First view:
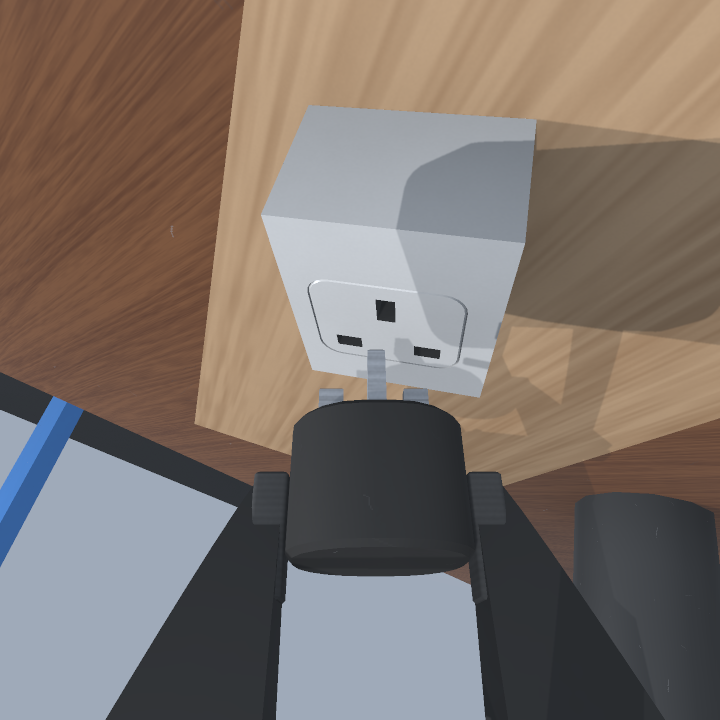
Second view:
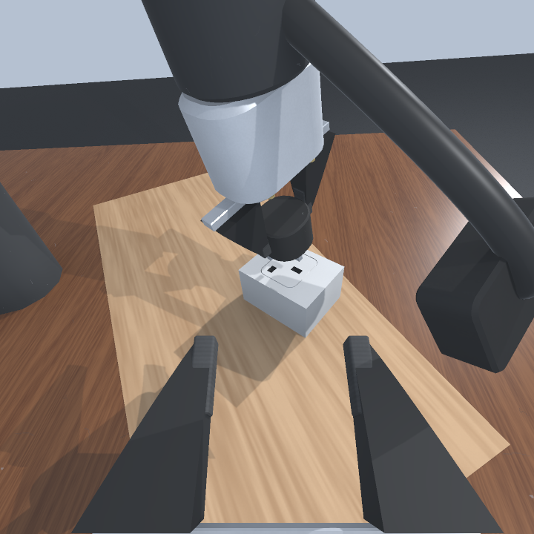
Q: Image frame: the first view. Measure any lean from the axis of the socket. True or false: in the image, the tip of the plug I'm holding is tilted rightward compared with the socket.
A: False
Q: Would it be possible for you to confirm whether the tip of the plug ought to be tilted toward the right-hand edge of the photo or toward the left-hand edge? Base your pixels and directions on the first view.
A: It ought to be tilted toward the right-hand edge.
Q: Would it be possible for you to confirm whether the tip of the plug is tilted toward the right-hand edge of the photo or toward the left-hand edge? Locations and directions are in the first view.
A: It is tilted toward the left-hand edge.
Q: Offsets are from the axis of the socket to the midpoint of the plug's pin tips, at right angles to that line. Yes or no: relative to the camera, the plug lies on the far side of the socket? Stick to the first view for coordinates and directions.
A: No
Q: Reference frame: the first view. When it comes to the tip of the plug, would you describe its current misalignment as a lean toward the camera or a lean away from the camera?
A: Away
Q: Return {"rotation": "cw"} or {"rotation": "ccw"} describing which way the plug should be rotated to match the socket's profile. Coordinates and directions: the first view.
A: {"rotation": "ccw"}
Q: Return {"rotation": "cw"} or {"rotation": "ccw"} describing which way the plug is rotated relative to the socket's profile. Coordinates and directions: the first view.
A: {"rotation": "cw"}
